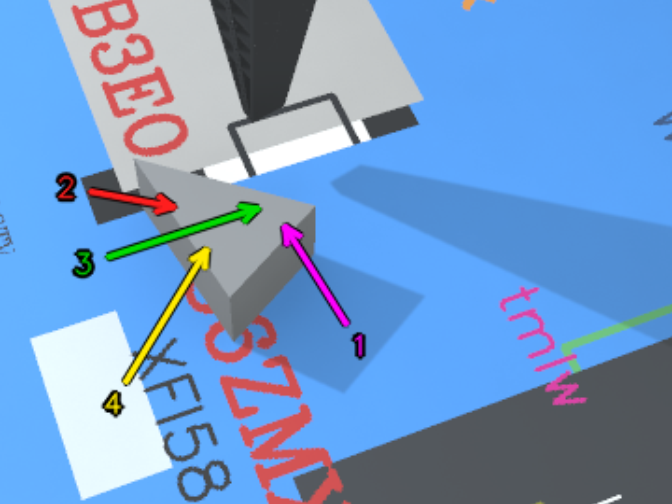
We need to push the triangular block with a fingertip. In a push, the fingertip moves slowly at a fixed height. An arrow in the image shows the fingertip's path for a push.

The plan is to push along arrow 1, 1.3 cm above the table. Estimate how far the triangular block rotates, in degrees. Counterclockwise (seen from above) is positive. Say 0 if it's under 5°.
23
